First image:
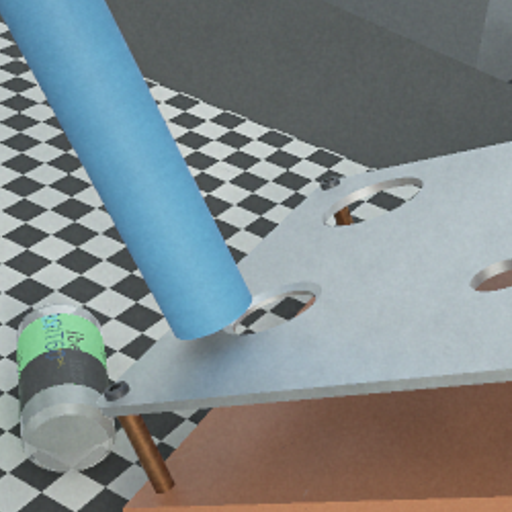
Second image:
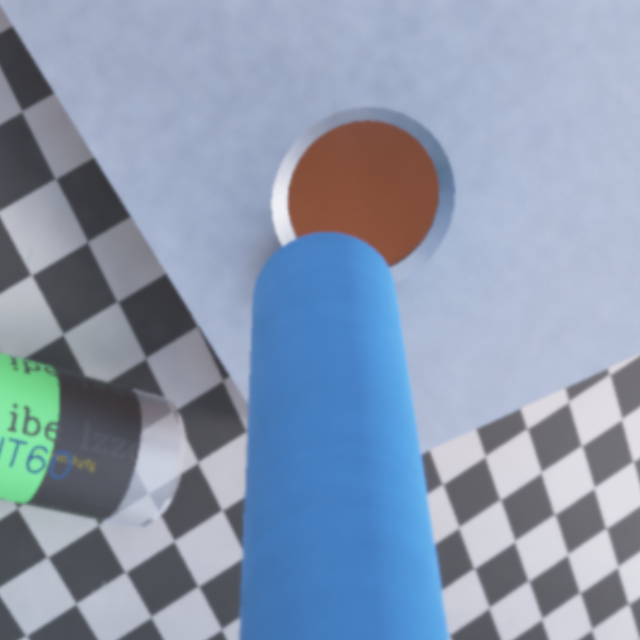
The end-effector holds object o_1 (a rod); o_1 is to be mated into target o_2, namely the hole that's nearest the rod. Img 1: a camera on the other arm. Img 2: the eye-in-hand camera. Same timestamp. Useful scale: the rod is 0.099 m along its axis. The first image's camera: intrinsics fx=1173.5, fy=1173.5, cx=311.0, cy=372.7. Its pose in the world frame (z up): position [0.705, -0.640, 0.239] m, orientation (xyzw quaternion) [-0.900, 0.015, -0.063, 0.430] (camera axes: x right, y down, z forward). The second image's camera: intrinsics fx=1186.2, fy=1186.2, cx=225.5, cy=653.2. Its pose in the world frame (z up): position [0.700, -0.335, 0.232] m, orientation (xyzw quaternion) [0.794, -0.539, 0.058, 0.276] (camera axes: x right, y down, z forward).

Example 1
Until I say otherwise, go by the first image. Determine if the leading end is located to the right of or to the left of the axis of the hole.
left
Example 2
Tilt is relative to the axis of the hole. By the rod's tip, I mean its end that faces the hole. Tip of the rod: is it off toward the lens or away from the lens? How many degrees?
Away from the lens, 1.6°
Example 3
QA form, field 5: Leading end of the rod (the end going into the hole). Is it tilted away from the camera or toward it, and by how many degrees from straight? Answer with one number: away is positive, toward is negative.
1.6°
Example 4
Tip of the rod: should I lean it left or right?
Left.
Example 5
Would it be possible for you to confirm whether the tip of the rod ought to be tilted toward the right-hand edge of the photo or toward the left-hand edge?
It ought to be tilted toward the left-hand edge.
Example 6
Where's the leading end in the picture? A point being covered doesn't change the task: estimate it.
(213, 315)
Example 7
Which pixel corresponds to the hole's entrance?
(271, 307)
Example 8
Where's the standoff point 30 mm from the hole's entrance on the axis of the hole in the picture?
(222, 192)
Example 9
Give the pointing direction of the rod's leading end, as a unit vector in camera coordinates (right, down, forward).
[0.40, 0.81, 0.43]
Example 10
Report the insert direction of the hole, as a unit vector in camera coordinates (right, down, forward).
[0.36, 0.84, 0.40]
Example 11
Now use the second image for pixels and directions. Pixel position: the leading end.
(323, 301)
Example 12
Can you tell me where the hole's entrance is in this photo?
(363, 203)
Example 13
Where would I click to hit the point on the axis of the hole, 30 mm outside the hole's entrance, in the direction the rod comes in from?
(375, 291)
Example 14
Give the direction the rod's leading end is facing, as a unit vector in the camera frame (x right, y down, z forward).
[0.03, -0.68, 0.73]
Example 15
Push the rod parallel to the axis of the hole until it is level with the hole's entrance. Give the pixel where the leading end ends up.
(323, 290)
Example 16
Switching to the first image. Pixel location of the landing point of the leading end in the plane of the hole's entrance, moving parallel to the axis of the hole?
(219, 330)
